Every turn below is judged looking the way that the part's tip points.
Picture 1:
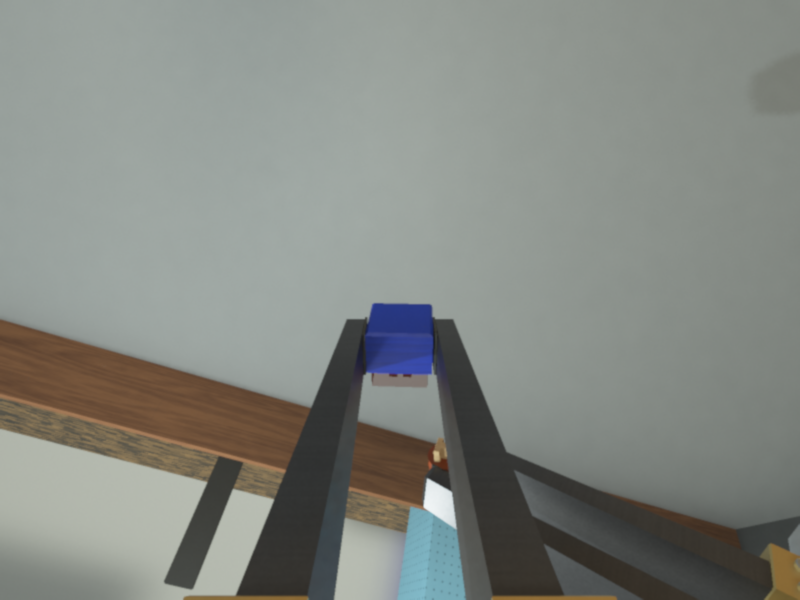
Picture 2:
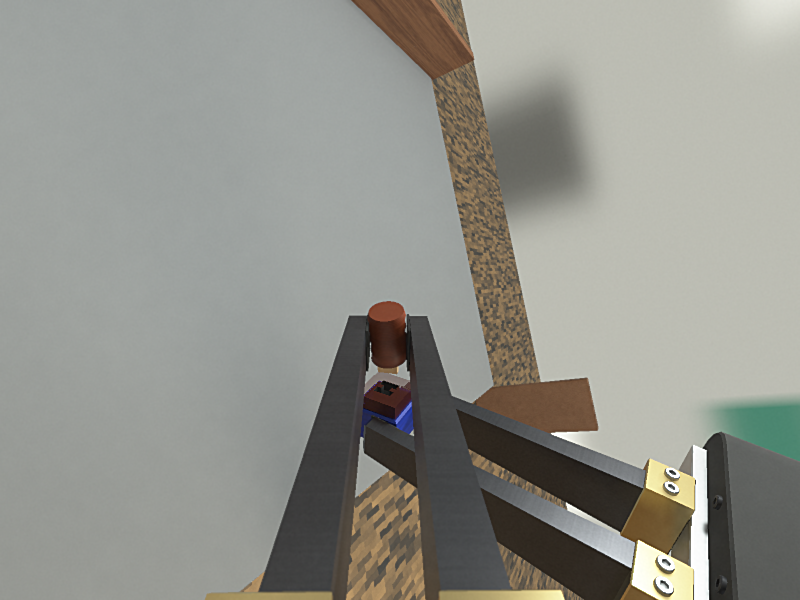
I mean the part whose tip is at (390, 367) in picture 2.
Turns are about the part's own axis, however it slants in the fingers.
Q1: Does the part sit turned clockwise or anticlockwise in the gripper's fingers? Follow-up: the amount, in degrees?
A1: clockwise, 14.5°
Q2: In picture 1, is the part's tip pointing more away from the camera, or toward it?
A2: toward
